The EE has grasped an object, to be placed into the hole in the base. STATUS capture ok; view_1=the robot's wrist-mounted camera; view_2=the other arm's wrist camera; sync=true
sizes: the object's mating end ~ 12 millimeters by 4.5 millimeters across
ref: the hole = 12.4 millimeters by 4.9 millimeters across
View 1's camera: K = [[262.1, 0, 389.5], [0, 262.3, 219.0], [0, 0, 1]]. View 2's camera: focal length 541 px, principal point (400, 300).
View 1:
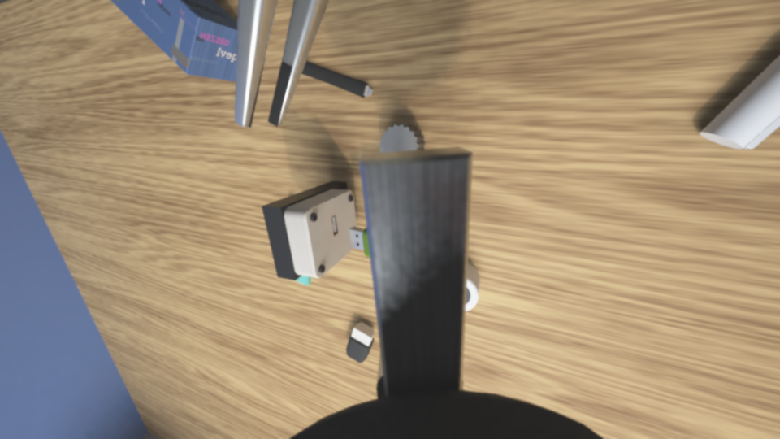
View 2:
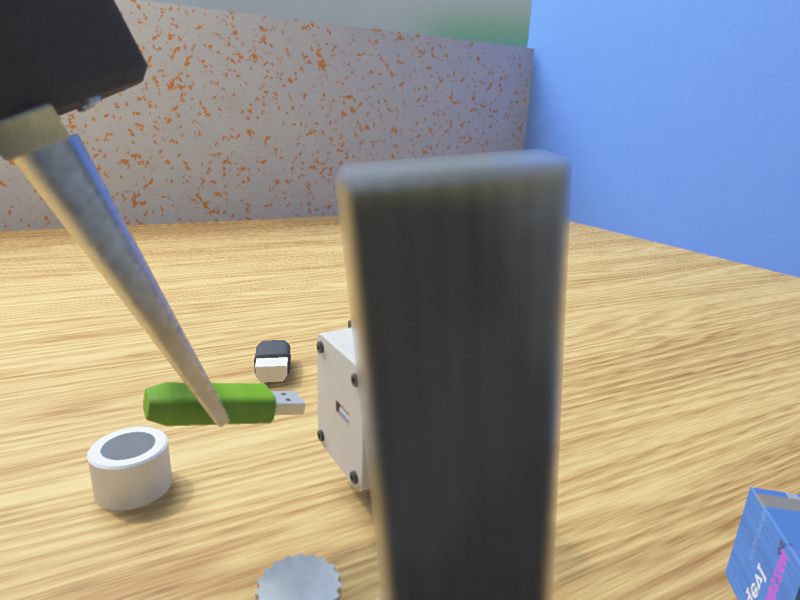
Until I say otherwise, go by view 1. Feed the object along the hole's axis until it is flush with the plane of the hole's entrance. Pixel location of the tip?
(329, 234)

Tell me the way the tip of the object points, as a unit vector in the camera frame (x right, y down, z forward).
[-0.83, -0.16, 0.54]

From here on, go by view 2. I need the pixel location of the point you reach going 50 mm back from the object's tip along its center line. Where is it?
(153, 403)

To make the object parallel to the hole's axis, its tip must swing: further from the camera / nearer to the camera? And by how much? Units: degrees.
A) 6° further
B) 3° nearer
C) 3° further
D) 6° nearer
D

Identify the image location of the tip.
(299, 402)

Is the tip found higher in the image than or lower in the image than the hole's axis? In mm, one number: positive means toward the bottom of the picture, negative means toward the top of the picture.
-7

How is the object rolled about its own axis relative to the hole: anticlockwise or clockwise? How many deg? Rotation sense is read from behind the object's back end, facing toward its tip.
anticlockwise, 2°

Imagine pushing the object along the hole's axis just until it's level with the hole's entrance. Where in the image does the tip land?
(339, 393)

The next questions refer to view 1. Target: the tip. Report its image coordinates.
(352, 236)

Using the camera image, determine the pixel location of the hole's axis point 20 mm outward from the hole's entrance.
(363, 227)

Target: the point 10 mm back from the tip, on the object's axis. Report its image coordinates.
(365, 240)

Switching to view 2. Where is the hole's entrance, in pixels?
(342, 412)

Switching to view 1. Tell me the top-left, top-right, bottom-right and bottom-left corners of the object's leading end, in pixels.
(348, 228), (354, 225), (356, 244), (351, 247)

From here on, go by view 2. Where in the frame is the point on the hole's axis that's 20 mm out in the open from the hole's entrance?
(292, 424)

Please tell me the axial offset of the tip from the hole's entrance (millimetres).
16 mm

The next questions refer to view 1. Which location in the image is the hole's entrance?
(334, 225)

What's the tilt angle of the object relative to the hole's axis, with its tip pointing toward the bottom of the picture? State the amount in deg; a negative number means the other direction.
-6

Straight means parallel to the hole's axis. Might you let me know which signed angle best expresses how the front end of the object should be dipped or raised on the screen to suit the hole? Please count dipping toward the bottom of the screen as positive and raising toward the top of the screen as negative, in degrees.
+6°
